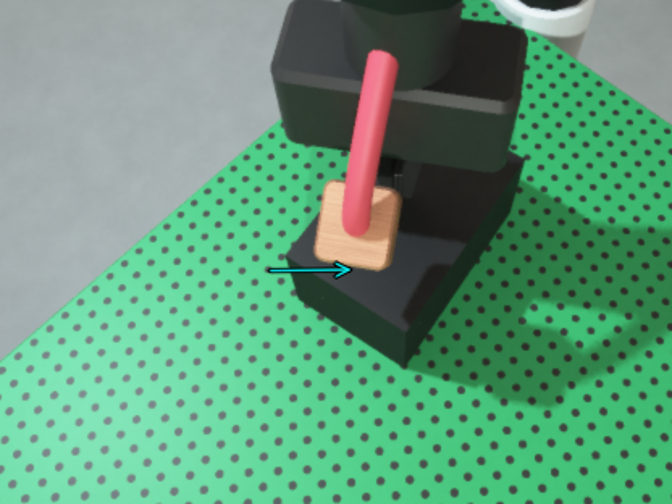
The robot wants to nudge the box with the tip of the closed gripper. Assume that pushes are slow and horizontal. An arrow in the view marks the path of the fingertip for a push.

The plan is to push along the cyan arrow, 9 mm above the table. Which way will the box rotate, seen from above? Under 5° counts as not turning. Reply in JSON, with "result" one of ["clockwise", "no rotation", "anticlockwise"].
{"result": "anticlockwise"}
